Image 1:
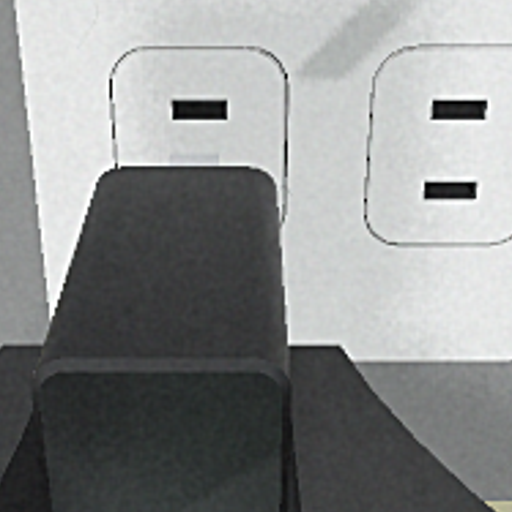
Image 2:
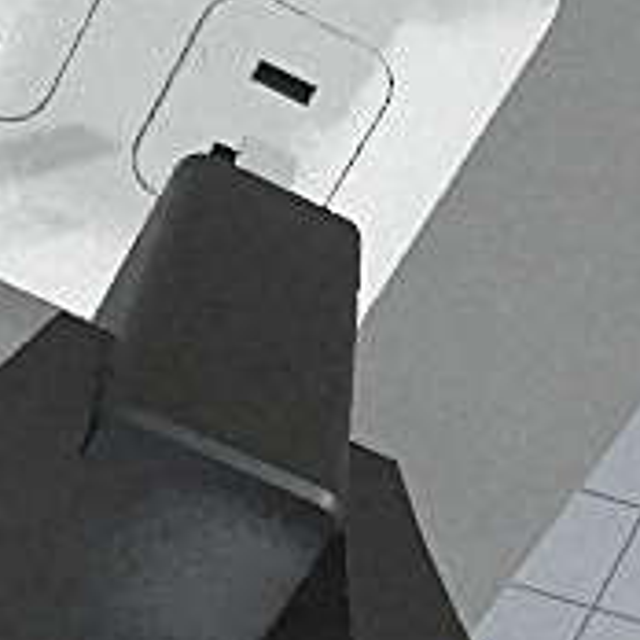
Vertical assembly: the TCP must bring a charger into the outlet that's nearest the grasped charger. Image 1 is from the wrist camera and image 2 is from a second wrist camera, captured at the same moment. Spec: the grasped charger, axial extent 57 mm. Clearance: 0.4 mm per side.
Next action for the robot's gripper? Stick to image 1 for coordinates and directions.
It's lined up and straight, so guide it straight in.
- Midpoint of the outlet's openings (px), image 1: [200, 151]
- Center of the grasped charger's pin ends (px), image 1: [196, 204]
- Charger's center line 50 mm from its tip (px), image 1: [171, 445]
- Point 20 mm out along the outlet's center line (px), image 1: [195, 210]
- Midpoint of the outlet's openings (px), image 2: [260, 123]
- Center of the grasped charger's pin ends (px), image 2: [244, 193]
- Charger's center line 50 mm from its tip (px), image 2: [168, 516]
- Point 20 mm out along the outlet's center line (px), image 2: [241, 204]
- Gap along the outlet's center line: 18 mm
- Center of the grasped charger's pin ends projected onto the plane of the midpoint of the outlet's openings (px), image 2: [260, 122]
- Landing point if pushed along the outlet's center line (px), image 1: [200, 152]
